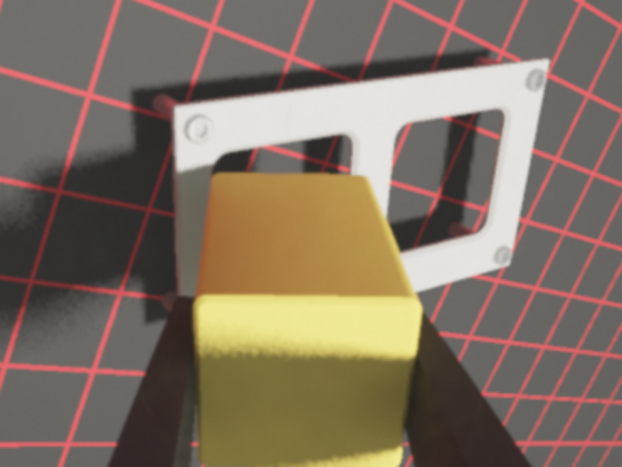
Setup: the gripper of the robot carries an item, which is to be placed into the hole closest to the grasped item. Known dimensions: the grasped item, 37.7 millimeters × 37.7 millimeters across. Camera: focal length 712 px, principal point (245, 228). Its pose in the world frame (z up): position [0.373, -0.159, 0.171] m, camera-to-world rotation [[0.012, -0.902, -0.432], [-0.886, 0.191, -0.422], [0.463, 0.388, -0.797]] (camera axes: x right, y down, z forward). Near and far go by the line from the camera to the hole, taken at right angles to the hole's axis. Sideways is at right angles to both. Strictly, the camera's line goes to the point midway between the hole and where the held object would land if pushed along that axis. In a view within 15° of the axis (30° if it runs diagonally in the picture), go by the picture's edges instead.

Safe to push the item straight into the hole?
No. Tilt the item's rear end 18.7 deg toward the top of the picture and 21.3 deg to the far side, pivoting on its leading end. Shift the item 4.8 mm toward the top of the picture and 6.7 mm to the far side. Then slide it straight in.
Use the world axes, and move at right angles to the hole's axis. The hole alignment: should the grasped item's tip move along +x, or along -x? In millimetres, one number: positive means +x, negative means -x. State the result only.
-1.0
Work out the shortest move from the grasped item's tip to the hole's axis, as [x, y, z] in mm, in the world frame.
[-1.0, -8.2, 0.0]
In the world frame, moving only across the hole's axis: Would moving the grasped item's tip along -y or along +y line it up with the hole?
-y
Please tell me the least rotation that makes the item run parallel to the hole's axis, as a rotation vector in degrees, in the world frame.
[28, 0, 0]
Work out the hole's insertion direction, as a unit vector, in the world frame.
[0.00, 0.00, -1.00]
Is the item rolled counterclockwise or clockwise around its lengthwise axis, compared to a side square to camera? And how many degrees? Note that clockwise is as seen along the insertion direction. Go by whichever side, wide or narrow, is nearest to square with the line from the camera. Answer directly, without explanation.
7.3 deg clockwise
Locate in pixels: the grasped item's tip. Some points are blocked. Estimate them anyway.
(288, 243)
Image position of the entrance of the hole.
(286, 218)
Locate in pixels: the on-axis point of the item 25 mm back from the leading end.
(293, 296)
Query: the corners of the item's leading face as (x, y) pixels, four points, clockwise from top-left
(214, 174), (367, 176), (355, 306), (215, 305)
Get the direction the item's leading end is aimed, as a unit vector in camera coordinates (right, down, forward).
[0.01, -0.44, 0.90]
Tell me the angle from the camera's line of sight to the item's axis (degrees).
27.2
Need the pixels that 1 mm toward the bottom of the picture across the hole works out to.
3.7
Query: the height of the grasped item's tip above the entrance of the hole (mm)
14.7
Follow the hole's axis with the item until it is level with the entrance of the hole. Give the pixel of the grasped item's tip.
(259, 221)
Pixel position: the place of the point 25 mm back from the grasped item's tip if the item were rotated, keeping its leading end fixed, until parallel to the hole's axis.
(346, 290)
